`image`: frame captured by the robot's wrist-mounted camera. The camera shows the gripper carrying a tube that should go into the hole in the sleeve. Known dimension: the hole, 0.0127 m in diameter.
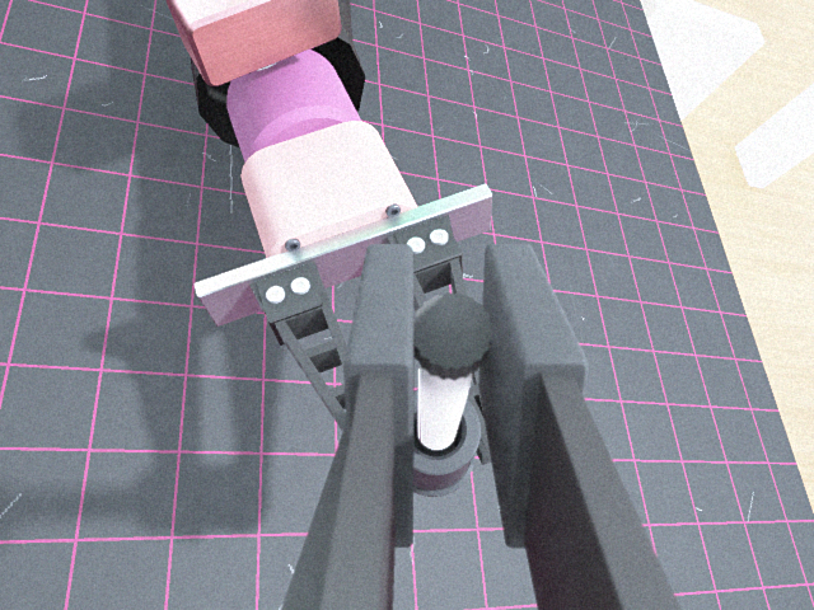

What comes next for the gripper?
It's lined up and straight, so slide it straight in.

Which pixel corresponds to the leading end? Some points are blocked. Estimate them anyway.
[436, 431]

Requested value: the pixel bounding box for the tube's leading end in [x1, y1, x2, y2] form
[419, 414, 453, 448]

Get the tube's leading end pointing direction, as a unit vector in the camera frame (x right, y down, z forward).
[0.01, 0.38, 0.92]

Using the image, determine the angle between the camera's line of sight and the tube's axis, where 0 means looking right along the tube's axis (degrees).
11°

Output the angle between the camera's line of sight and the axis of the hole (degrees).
12°

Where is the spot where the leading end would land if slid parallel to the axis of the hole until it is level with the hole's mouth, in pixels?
[436, 433]
